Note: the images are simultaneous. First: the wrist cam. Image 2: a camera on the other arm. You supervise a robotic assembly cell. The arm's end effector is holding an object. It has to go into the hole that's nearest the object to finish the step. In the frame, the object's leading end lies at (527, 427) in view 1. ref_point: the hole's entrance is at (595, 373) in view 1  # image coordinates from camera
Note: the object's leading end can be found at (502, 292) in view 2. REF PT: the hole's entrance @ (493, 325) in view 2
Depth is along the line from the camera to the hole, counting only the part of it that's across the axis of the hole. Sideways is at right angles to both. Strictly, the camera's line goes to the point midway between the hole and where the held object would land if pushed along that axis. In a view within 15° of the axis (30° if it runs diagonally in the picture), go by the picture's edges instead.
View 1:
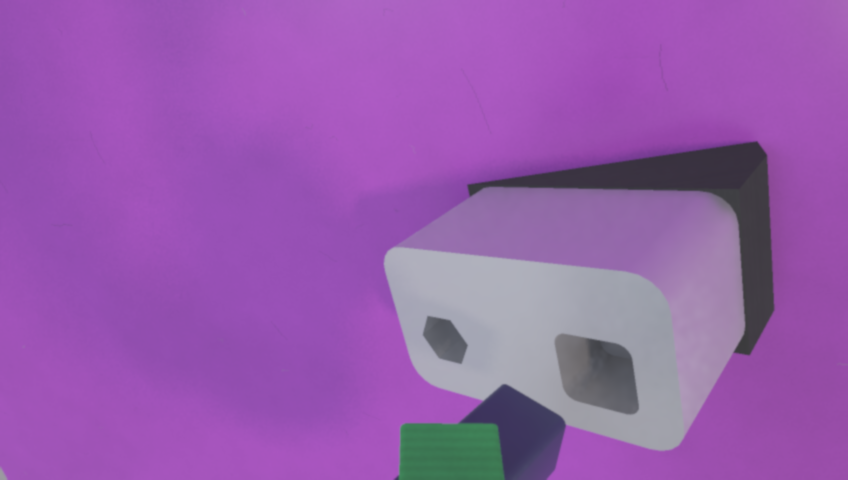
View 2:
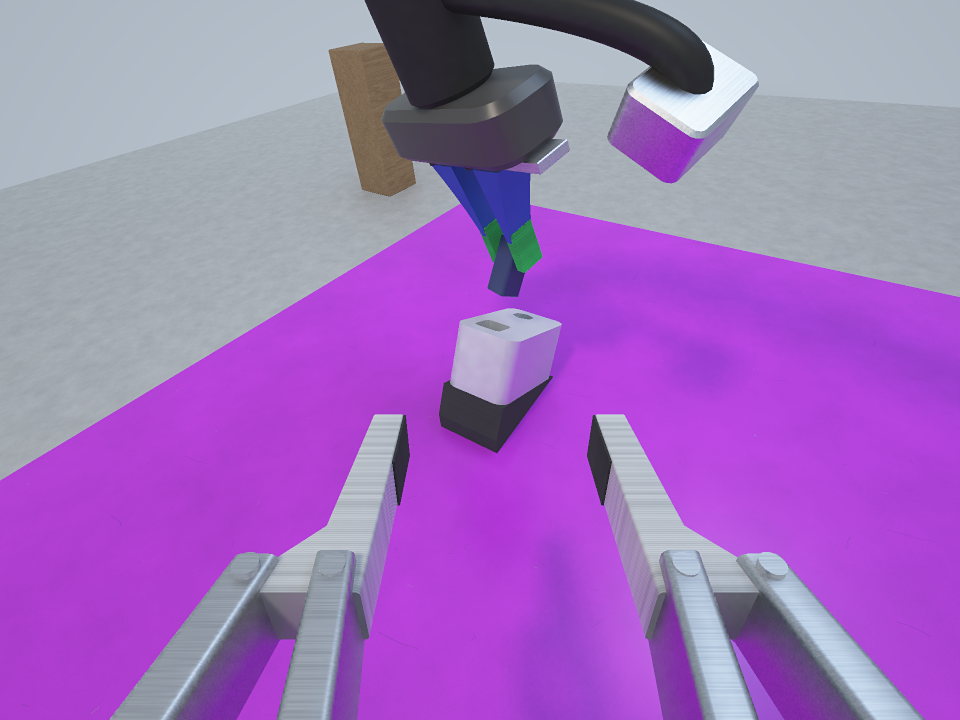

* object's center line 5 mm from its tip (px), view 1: (515, 439)
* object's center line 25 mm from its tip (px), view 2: (512, 257)
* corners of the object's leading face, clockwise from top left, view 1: (501, 380), (568, 419), (554, 474), (492, 434)
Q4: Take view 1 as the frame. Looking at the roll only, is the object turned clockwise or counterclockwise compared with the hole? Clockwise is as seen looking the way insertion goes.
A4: clockwise
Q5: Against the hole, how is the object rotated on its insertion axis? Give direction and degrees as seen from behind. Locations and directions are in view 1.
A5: Clockwise 19°
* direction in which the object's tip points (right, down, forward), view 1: [0.64, -0.34, 0.69]
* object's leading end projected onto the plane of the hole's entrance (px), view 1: (576, 369)
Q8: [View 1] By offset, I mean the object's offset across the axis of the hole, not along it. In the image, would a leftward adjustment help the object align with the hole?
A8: No
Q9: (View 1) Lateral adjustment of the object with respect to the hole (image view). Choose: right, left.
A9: Right
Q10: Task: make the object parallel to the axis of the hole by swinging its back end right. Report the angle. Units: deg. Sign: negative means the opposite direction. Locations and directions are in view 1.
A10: 3
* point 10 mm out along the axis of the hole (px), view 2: (495, 311)
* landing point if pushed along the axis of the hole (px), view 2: (496, 324)
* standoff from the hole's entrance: 23.1 mm
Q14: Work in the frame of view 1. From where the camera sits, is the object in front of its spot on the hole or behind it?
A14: behind
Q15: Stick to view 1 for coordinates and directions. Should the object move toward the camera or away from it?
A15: toward
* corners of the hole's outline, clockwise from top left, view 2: (473, 323), (488, 319), (512, 327), (498, 331)
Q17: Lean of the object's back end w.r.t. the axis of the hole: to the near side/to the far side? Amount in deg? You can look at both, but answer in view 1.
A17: near side, 4°
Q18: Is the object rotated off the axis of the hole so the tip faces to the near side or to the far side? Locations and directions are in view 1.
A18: far side
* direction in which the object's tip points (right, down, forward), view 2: [-0.25, 0.90, 0.37]
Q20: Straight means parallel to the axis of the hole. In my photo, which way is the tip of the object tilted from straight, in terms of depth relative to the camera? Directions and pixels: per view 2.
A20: Away from the camera
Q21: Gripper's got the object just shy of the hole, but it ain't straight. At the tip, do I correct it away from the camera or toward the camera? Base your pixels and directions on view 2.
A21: Toward
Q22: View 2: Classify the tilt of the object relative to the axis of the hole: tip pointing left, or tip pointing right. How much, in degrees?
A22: left, 5°
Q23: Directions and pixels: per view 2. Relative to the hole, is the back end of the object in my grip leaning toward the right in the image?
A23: Yes
